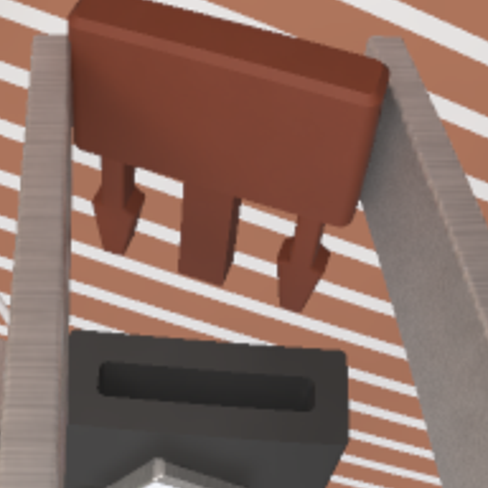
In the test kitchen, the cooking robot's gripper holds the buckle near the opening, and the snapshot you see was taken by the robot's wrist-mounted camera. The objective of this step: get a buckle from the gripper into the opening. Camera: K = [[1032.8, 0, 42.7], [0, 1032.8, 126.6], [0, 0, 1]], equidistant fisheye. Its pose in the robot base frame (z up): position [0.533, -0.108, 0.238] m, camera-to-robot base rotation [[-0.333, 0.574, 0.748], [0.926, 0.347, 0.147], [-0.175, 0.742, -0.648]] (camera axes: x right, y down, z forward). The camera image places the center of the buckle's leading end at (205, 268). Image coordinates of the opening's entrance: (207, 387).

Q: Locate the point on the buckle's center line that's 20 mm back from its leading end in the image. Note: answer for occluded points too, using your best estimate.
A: (214, 180)
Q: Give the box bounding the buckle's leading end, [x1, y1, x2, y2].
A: [101, 225, 310, 314]
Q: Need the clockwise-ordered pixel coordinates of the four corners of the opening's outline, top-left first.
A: (100, 360), (314, 377), (314, 412), (96, 395)
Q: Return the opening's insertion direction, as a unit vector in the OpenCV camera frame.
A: [0.02, 0.69, 0.72]
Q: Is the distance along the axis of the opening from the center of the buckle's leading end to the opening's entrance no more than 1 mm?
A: No
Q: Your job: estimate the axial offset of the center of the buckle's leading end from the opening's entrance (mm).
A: 26.6
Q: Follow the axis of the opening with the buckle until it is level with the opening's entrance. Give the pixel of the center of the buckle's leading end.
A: (189, 360)
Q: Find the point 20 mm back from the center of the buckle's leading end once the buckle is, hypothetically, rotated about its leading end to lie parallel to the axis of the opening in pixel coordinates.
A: (219, 180)
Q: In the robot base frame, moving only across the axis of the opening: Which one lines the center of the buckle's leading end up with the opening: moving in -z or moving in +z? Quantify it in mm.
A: 4.8 mm +z
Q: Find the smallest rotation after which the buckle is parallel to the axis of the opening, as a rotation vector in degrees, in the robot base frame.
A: [0, 0, -2]
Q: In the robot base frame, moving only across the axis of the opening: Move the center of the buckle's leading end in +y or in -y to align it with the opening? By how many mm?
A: 3.1 mm +y
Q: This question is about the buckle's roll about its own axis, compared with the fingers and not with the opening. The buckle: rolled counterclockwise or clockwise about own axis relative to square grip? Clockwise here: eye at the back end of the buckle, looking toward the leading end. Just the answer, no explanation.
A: Clockwise
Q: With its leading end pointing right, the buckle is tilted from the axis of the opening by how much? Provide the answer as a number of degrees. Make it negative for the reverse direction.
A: 2.0
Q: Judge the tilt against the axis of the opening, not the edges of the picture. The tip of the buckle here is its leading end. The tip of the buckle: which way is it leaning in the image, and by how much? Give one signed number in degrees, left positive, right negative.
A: -2.0°
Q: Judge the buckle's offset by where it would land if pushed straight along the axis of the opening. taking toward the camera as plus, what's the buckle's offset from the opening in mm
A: -4.5 mm
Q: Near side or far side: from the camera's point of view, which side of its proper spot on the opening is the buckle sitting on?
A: Far side
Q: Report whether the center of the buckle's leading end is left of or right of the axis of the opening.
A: Left
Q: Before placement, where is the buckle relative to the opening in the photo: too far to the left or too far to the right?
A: It's too far to the left.
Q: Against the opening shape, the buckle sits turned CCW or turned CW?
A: CW
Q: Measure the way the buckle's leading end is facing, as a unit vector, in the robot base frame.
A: [0.91, 0.40, 0.04]
